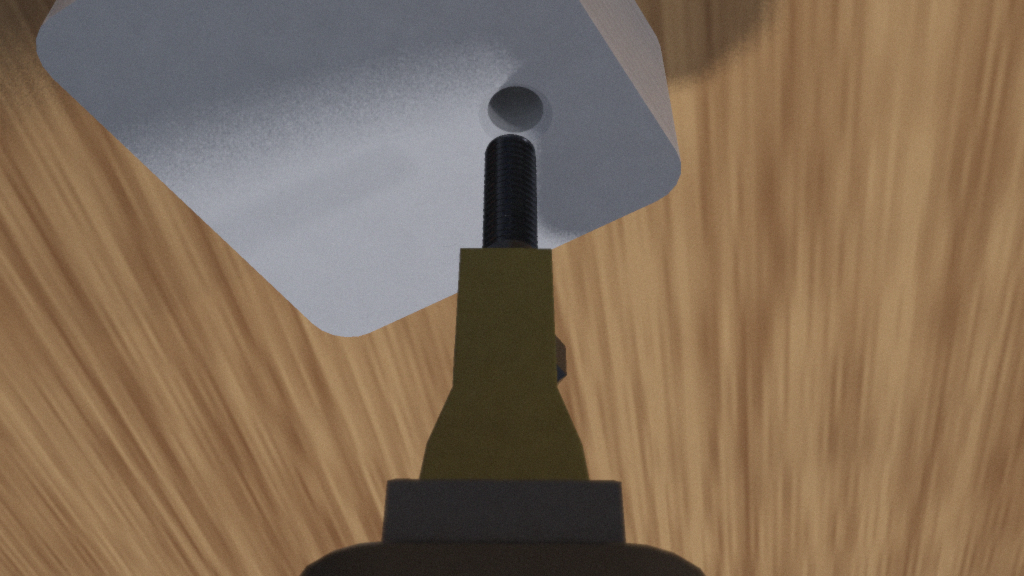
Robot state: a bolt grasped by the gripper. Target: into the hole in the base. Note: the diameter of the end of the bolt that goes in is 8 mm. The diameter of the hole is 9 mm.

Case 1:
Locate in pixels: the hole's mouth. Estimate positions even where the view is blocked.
[515, 115]
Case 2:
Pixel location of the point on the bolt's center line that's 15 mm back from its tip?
[510, 219]
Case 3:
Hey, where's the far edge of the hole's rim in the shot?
[515, 137]
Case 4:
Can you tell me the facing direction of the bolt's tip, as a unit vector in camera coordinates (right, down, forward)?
[0.00, -0.72, 0.69]
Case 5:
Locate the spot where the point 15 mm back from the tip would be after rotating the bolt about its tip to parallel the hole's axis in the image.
[510, 215]
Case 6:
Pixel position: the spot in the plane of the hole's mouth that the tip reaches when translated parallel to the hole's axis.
[510, 113]
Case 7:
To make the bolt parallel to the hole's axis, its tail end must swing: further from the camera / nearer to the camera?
Nearer
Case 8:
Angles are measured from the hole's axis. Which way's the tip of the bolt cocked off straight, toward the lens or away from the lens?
Toward
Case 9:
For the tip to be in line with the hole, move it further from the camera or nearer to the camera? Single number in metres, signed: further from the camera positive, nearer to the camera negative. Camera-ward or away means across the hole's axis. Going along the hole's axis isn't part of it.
0.0004
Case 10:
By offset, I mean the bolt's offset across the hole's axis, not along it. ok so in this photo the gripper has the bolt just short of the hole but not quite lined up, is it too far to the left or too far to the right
too far to the left
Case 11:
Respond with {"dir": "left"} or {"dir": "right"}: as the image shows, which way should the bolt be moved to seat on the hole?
{"dir": "right"}
